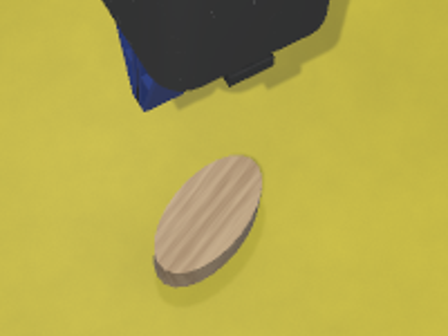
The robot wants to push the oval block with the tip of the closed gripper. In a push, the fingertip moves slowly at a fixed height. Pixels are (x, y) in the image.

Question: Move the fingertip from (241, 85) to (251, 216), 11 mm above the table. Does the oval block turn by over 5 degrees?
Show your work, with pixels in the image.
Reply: In the image, it goes mostly down.
The center of mass is at (207, 220).
The push's line passes right of the center of mass.
Pushing down, right of the center of mass, turns it clockwise.
Answer: Yes.
